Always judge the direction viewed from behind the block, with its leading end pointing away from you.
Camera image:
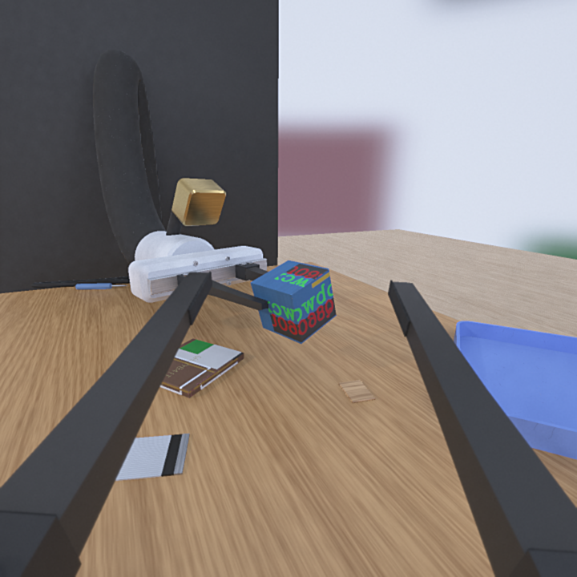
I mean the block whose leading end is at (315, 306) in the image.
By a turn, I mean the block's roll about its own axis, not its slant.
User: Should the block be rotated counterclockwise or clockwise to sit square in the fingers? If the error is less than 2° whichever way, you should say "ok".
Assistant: counterclockwise
